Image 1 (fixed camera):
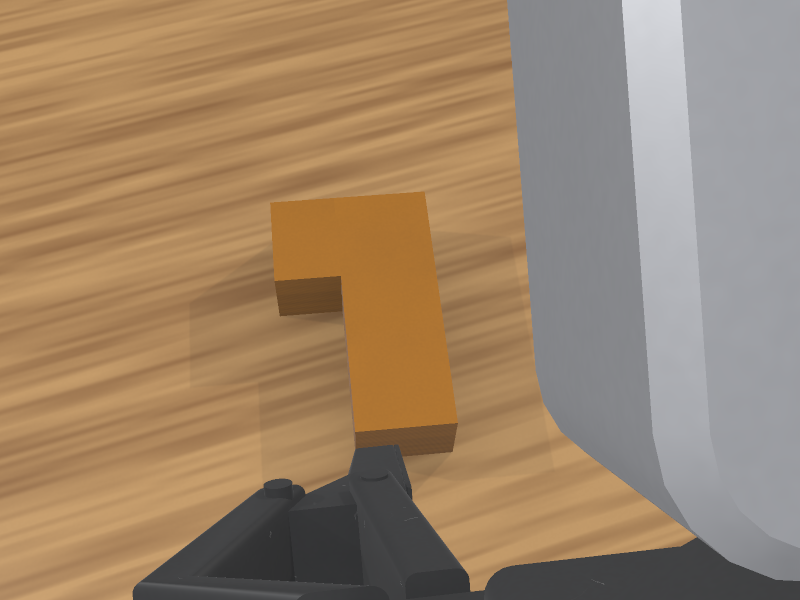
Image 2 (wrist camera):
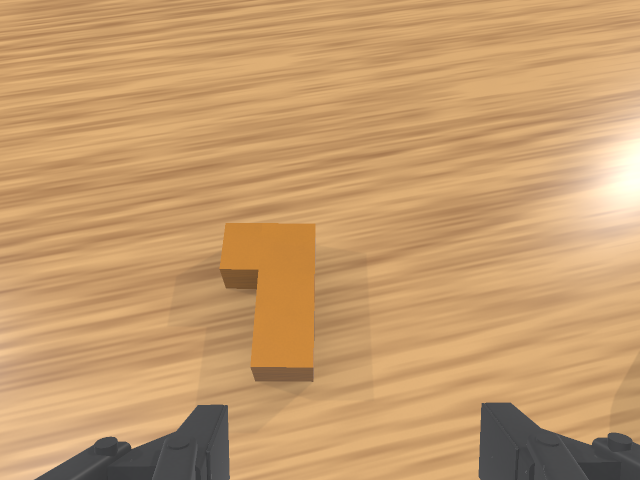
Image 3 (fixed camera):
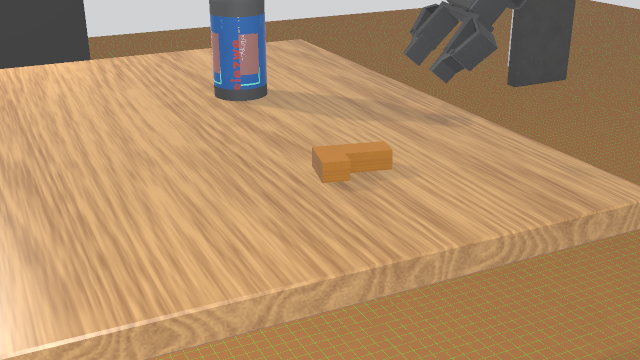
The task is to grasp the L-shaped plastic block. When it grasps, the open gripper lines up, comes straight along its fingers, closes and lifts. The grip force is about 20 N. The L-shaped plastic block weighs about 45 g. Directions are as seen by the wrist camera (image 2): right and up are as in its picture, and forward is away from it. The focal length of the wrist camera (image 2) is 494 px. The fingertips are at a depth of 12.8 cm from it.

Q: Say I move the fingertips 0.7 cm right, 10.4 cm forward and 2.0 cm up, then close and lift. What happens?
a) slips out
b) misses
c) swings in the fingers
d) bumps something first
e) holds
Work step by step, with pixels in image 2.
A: Open fingertips: [285, 307] and [423, 307]
Their height above the table: 1.3 cm
Way in: a finger hits the L-shaped plastic block at [279, 341].
Answer: d
